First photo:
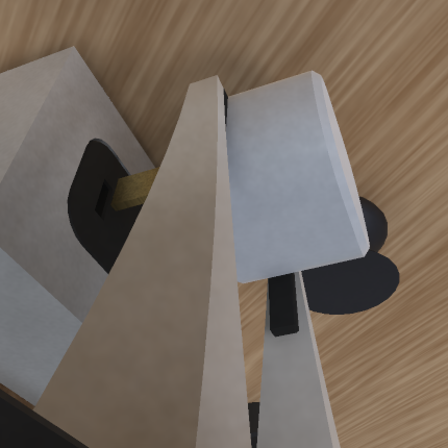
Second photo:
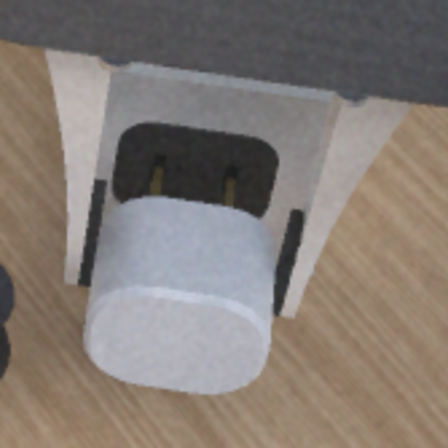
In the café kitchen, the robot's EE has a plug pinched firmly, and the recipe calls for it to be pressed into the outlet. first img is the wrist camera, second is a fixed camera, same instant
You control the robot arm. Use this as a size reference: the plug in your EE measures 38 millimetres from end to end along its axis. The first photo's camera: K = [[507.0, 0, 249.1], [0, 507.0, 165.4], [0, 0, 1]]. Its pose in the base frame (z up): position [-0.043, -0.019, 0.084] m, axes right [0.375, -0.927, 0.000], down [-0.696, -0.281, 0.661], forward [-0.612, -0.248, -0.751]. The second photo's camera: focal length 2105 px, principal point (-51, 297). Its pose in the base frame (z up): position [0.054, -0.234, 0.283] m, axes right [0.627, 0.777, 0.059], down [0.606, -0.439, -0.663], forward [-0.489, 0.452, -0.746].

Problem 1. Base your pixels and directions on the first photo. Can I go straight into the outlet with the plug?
Yes. It's lined up and straight, so push it straight in.
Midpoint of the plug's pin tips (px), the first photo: (133, 219)
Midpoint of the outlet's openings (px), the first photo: (123, 223)
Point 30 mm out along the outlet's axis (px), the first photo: (285, 179)
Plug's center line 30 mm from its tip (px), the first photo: (297, 175)
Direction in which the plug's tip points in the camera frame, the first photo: [-0.94, 0.26, 0.23]
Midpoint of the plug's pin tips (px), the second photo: (192, 184)
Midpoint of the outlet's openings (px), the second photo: (193, 175)
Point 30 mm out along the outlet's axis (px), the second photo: (181, 300)
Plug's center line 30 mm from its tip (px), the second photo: (179, 310)
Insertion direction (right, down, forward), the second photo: [0.15, -0.73, 0.66]
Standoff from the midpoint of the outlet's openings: 2.0 mm
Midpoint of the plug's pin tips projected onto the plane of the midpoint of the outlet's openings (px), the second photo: (193, 176)
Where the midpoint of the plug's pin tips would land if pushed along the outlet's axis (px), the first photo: (123, 222)
